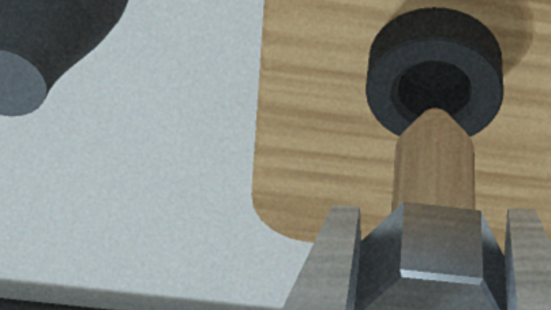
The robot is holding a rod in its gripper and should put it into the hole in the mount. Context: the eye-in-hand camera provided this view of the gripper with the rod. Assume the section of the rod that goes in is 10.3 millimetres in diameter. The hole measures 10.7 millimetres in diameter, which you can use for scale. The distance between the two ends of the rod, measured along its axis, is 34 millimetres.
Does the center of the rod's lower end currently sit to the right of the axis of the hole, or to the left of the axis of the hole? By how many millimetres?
right, 0.1 mm
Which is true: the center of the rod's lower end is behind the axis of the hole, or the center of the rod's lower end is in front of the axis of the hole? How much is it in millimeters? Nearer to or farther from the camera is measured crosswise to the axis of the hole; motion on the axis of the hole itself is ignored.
in front, 3.5 mm
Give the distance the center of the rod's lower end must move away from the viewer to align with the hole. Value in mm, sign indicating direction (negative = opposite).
3.5
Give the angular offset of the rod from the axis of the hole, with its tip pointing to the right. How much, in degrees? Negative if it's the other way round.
0.0
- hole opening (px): (434, 94)
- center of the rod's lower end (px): (435, 120)
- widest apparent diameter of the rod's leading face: 30 px
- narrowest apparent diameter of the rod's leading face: 23 px
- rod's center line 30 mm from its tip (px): (431, 293)
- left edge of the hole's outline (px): (397, 93)
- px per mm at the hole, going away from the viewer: 5.4
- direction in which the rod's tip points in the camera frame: [-0.01, -0.59, 0.80]
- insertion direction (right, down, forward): [-0.01, -0.59, 0.80]
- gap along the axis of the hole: 9.9 mm
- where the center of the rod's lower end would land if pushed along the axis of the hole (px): (436, 75)
